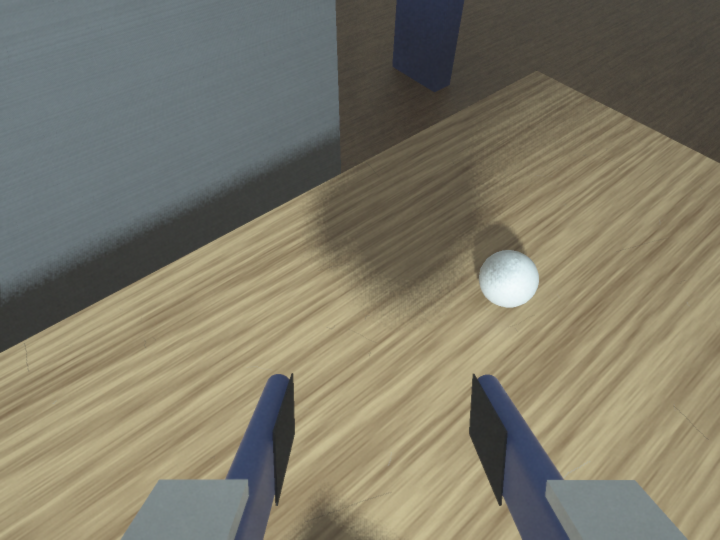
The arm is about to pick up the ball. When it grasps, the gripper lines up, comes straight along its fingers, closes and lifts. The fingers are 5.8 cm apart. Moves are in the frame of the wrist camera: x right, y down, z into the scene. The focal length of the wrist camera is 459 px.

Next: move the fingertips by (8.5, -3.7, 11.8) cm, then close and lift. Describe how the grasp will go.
It slips out of the fingers as they lift.

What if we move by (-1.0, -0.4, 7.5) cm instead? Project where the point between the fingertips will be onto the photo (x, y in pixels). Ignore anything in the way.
(354, 350)

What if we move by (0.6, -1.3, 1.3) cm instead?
(398, 356)

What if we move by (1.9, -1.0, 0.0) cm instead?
(441, 372)

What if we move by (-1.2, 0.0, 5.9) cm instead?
(350, 366)

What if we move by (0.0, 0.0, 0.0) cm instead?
(382, 402)

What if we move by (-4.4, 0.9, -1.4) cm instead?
(239, 447)

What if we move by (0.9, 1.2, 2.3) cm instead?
(402, 416)

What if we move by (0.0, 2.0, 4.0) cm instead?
(377, 424)
